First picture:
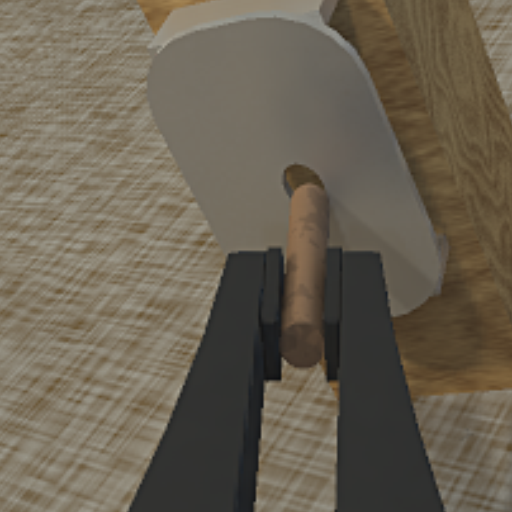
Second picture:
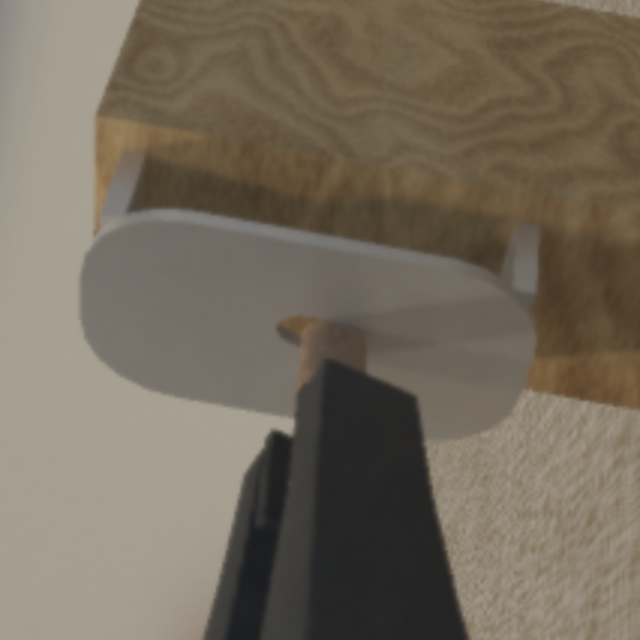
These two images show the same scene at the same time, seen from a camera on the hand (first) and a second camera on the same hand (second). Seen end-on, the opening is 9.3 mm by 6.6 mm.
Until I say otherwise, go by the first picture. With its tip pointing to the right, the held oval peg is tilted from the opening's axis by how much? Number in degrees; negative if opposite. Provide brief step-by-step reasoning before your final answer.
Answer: Tip at (310, 206)
20 mm back along its center line: (304, 297)
If it were straight, that would be at (276, 295)
The difference has a component of 27.2 px to the right
At about 7.05 px/mm, that's 27.2 / 7.05 = 3.9 mm
Its tail end leans asin(3.9 / 20) = 11° that way, so its tip points to the left
Final answer: -11

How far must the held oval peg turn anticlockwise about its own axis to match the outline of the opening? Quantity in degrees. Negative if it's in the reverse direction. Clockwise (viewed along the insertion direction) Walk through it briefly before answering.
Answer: Across its tip, its midline runs from (290, 206) to (329, 206)
Matched to the opening, that would run from (292, 211) to (328, 200)
So it's rolled about 20° clockwise
Final answer: 20

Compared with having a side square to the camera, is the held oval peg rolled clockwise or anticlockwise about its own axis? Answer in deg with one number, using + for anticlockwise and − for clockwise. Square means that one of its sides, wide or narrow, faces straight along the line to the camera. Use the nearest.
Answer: 5

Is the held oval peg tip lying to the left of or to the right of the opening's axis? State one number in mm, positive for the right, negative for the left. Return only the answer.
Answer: 1.9

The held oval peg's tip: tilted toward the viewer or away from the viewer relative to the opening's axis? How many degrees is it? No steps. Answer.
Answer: away, 4 degrees

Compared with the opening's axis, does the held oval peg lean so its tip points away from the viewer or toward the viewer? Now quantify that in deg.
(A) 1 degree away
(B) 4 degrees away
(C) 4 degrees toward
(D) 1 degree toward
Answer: B
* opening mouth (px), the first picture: (304, 187)
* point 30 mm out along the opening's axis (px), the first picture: (250, 326)
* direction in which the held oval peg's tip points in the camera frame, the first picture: [0.03, -0.55, 0.84]
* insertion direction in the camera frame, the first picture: [0.23, -0.54, 0.81]
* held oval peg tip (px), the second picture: (334, 342)
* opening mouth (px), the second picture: (311, 333)
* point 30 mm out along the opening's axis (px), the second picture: (274, 533)
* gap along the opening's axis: 0.8 mm
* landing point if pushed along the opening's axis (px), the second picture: (335, 337)
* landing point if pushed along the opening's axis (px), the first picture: (311, 203)
